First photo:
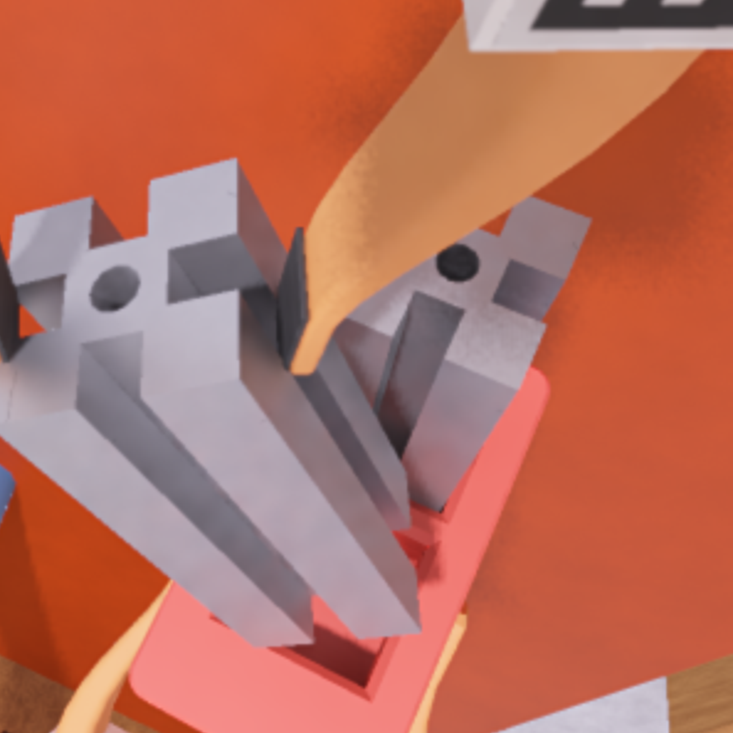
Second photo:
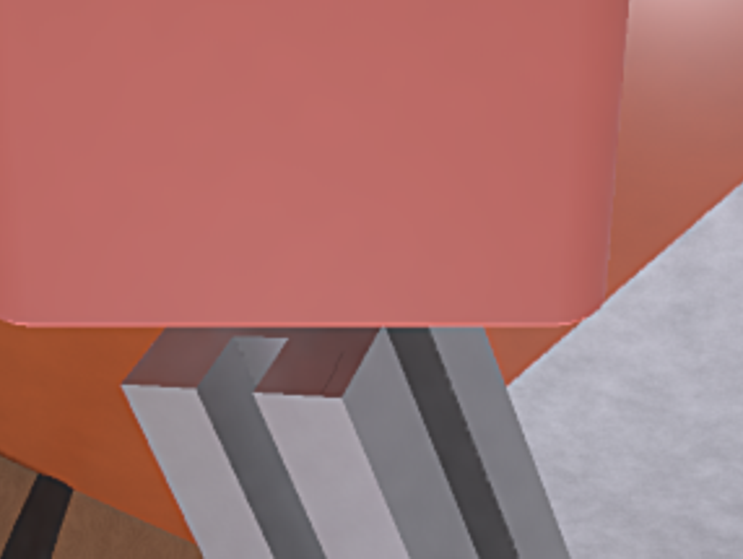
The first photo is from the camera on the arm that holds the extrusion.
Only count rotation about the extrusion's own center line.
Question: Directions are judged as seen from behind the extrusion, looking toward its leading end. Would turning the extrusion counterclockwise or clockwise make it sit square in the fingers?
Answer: counterclockwise

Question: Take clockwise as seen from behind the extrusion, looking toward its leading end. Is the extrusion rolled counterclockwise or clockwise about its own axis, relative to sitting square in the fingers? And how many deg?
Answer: 3.0° clockwise

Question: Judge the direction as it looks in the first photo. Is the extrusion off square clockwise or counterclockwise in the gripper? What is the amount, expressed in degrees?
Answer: 3.0° clockwise
